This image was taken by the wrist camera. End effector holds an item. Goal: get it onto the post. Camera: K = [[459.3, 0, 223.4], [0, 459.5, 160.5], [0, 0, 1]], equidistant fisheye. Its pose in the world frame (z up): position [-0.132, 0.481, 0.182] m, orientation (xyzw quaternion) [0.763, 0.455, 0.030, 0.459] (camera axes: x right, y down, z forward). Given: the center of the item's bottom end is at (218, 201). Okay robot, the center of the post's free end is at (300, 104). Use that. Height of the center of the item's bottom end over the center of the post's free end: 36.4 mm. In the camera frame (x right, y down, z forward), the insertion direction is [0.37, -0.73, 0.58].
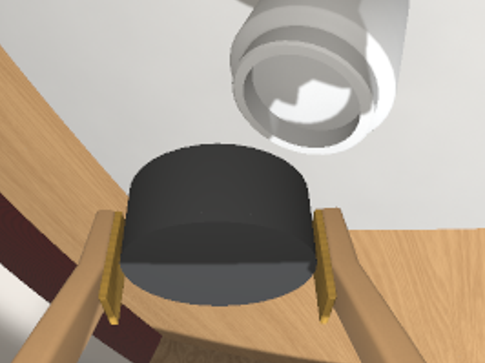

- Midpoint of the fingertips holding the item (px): (218, 226)
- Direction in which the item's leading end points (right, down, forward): [0.00, -0.78, 0.62]
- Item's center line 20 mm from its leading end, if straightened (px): (191, 256)
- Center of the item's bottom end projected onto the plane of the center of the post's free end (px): (258, 120)
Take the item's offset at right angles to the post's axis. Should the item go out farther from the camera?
No
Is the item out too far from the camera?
Yes
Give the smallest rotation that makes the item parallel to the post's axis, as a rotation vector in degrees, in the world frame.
[17, -14, 0]
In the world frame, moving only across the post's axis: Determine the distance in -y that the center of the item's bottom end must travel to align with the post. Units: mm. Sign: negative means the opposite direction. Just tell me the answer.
-18.5
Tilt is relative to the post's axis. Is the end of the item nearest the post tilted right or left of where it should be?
left
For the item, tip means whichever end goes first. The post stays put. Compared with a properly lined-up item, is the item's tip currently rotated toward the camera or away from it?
The tip is rotated 4.9° away from the camera.
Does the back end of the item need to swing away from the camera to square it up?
Yes
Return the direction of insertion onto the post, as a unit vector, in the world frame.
[0.00, 0.00, -1.00]
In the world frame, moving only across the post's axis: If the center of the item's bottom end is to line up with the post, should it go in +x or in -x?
-x
